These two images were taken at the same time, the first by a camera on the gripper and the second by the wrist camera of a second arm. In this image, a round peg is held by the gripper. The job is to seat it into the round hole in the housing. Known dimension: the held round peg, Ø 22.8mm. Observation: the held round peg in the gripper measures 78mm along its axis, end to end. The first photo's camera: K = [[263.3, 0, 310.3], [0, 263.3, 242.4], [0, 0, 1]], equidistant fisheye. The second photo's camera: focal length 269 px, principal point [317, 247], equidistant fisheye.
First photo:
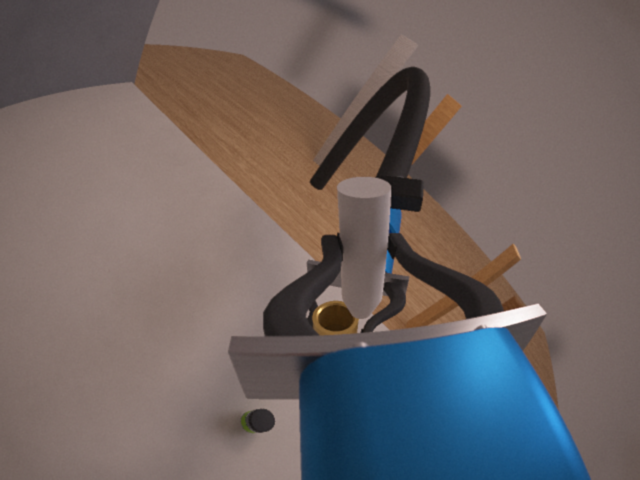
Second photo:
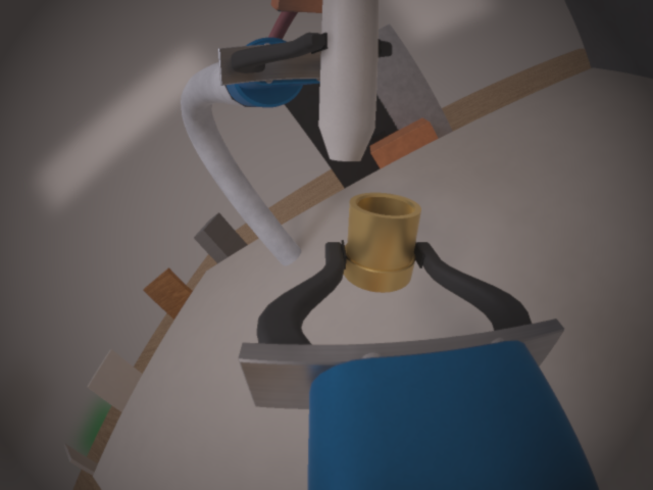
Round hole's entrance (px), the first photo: [335, 316]
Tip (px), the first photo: [361, 310]
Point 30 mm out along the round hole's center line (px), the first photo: [336, 282]
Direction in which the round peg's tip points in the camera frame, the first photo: [0.10, 0.82, 0.57]
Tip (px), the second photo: [345, 159]
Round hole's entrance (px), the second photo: [385, 203]
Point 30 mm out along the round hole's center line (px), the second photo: [391, 133]
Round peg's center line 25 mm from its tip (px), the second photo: [347, 100]
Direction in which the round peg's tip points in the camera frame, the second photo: [-0.03, 0.90, 0.44]
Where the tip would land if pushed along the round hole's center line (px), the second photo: [343, 198]
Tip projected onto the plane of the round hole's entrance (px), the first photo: [359, 329]
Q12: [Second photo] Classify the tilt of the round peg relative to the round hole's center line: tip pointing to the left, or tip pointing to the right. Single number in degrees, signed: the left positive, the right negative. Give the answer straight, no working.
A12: +1
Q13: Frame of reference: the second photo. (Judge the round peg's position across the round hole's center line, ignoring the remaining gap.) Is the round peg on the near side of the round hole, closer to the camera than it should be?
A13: No
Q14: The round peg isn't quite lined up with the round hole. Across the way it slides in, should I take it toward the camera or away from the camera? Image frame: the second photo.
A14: toward
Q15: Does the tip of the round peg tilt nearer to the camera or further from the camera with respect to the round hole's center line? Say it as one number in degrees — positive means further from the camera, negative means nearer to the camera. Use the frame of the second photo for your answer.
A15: -4
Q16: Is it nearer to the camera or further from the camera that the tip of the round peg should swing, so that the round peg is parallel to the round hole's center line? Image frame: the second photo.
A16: Further
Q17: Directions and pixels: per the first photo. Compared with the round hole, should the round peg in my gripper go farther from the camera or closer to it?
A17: It should go farther from the camera.
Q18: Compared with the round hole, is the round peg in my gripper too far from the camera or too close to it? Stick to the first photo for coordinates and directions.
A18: It's too close to the camera.
